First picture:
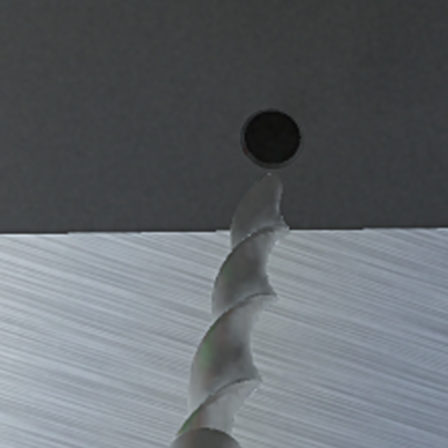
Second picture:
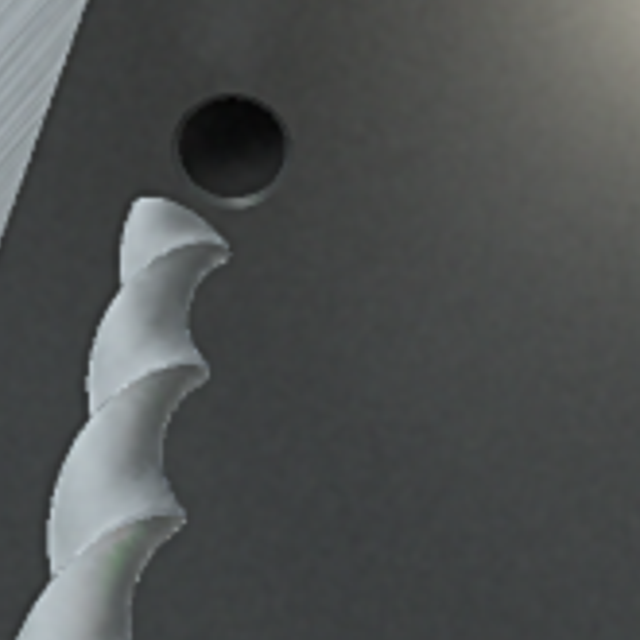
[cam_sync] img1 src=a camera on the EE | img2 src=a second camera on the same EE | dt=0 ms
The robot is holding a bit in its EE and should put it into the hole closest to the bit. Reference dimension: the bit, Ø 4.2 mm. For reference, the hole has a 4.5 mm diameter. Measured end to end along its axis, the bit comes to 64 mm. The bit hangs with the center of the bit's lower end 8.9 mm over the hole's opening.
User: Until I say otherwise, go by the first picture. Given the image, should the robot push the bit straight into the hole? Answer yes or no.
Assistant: No. Shift the bit 0.7 mm left and 1.2 mm to the near side. Then push it straight in.
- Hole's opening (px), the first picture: (272, 138)
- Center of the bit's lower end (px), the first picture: (268, 197)
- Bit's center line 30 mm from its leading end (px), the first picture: (219, 407)
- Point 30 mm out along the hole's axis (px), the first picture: (229, 310)
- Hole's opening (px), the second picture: (231, 150)
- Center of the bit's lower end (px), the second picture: (179, 230)
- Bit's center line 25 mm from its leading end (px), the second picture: (110, 548)
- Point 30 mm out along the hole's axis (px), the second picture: (169, 490)
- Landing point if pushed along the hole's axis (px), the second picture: (197, 148)
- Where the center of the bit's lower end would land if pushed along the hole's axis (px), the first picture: (277, 155)
